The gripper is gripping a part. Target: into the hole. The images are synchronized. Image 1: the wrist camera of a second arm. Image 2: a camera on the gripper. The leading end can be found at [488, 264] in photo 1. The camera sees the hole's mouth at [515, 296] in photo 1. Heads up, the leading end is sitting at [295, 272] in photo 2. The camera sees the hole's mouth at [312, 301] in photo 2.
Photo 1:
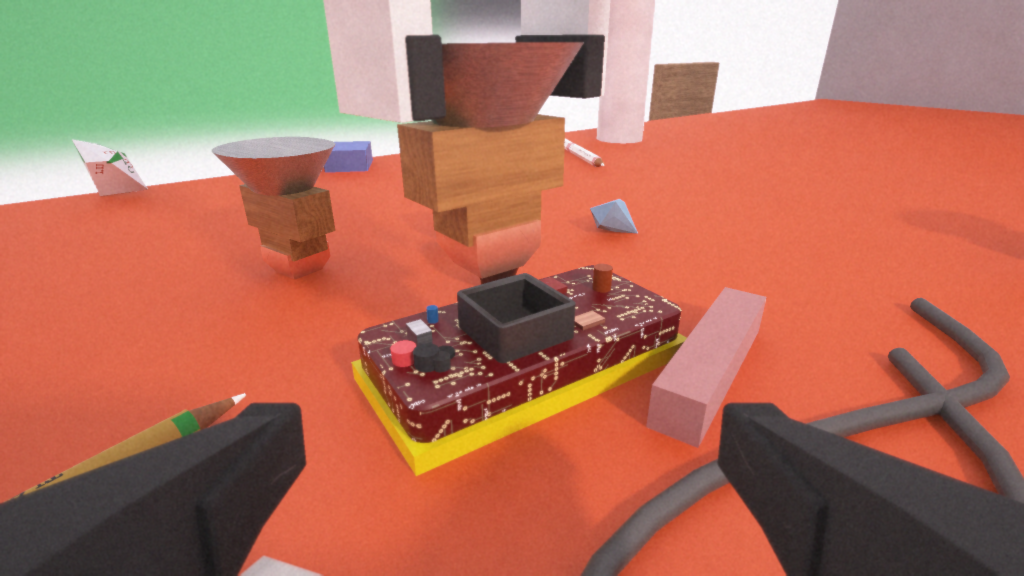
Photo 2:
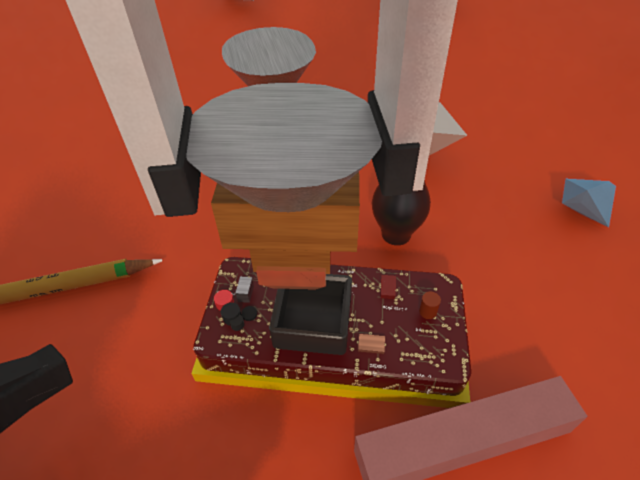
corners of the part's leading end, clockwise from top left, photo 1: [454, 263], [494, 252], [523, 265], [482, 278]
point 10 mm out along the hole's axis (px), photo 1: [515, 266]
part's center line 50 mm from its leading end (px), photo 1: [482, 80]
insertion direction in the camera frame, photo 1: [0.00, 0.90, 0.43]
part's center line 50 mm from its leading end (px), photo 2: [285, 155]
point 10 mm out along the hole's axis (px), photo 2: [311, 285]
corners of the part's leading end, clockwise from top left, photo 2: [277, 255], [317, 256], [315, 289], [272, 288]
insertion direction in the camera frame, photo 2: [0.02, 0.67, 0.75]
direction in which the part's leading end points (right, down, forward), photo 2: [0.02, 0.68, 0.73]
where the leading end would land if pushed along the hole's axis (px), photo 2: [297, 289]
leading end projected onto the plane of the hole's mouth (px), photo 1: [489, 295]
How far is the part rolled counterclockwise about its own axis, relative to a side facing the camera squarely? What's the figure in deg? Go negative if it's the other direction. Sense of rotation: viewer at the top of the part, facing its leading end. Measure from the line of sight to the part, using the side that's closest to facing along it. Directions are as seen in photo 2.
-9
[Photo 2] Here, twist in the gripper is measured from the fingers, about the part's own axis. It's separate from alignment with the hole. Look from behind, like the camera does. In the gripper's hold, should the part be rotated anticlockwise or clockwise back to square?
It should be rotated anticlockwise by 9 degrees.
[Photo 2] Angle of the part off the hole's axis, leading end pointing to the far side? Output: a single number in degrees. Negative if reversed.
-1
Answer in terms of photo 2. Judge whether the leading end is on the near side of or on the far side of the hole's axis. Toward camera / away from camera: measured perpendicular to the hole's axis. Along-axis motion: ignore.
far side
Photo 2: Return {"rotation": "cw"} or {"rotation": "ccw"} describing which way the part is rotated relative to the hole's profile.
{"rotation": "ccw"}
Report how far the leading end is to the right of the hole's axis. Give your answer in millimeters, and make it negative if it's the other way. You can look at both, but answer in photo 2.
-4.9
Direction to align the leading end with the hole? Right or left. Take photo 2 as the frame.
right
